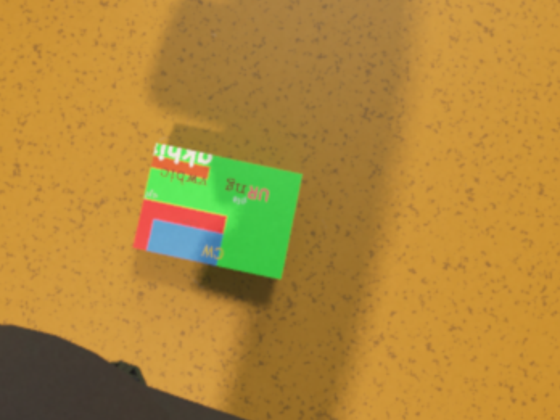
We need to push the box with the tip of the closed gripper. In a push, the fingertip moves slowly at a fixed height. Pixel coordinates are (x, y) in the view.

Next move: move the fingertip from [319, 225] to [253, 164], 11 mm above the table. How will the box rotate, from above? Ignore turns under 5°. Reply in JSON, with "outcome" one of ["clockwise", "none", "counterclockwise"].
{"outcome": "counterclockwise"}
